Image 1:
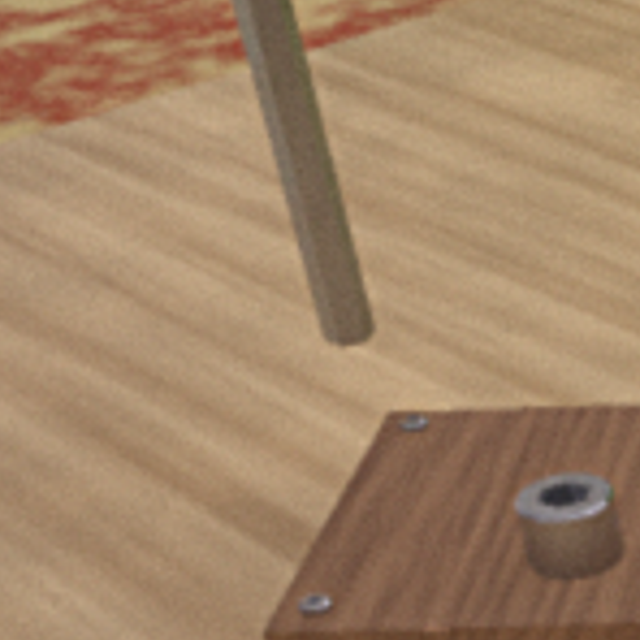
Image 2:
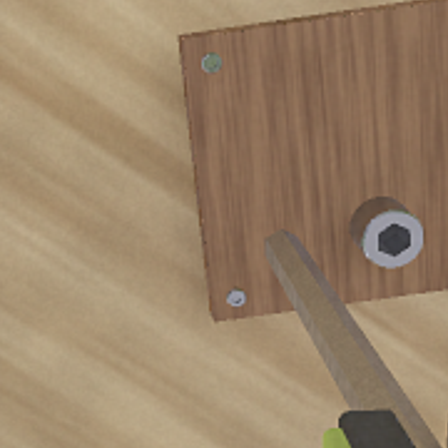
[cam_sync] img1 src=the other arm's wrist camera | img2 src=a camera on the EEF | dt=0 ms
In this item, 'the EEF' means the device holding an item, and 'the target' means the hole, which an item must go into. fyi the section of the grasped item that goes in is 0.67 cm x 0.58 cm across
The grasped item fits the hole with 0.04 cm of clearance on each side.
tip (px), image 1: (350, 338)
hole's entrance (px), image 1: (564, 494)
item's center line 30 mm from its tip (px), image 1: (288, 101)
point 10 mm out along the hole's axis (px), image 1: (549, 423)
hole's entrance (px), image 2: (394, 240)
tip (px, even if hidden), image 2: (280, 245)
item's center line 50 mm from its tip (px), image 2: (371, 391)
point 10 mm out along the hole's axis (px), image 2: (412, 258)
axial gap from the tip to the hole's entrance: 18 mm
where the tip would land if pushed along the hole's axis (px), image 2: (260, 212)
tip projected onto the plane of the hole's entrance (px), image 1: (384, 465)
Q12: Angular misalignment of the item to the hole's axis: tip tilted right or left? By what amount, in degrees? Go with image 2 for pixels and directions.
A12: 0°
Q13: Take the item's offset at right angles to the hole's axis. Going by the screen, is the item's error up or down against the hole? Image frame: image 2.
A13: The error is up on the screen.
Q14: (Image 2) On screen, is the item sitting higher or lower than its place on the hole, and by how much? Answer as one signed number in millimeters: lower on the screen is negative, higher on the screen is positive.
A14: +6 mm
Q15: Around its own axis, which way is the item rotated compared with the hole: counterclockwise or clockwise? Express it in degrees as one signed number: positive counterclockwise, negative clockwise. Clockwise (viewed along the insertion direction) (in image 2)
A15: -6
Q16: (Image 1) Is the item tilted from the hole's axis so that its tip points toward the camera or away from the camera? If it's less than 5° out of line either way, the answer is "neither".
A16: neither
